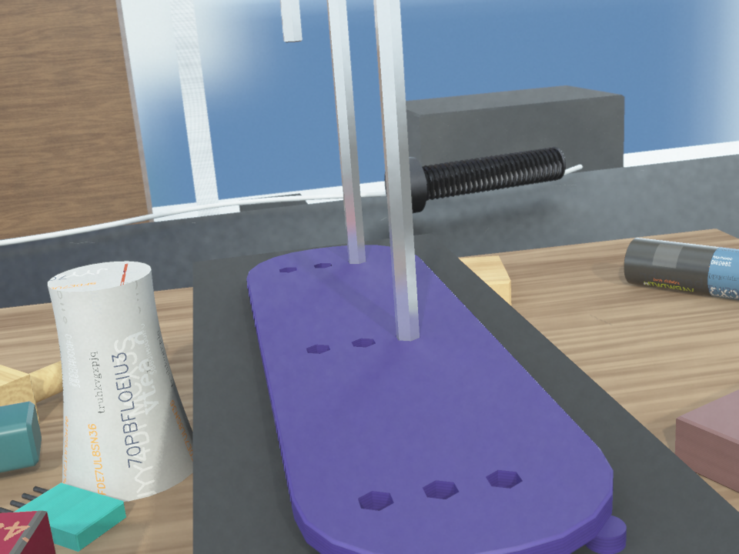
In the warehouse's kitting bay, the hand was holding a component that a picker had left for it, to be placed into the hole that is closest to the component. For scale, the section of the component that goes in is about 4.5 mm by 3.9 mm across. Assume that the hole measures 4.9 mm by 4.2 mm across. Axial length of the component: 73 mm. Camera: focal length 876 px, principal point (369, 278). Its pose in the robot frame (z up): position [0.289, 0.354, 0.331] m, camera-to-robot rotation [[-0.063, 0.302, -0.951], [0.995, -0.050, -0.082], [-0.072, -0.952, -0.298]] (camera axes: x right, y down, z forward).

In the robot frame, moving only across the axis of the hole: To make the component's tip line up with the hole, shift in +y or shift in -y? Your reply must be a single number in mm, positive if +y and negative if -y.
+2.0
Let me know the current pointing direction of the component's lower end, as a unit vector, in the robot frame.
[-0.03, -0.01, -1.00]
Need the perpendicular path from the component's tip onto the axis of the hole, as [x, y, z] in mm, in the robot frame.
[-0.5, 2.0, 0.0]
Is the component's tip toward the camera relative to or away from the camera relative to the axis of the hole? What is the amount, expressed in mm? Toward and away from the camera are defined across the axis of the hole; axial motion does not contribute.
Toward, 0.2 mm
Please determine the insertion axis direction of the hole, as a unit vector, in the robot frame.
[0.00, 0.00, -1.00]
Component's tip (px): (293, 41)
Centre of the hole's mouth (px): (322, 265)
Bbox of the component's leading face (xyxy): [284, 40, 302, 42]
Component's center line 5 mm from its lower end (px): (291, 18)
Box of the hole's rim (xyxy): [313, 262, 332, 268]
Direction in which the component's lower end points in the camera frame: [0.06, 0.94, 0.33]
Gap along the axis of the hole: 52.9 mm
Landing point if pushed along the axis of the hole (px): (314, 266)
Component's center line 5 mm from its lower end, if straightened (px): (290, 18)
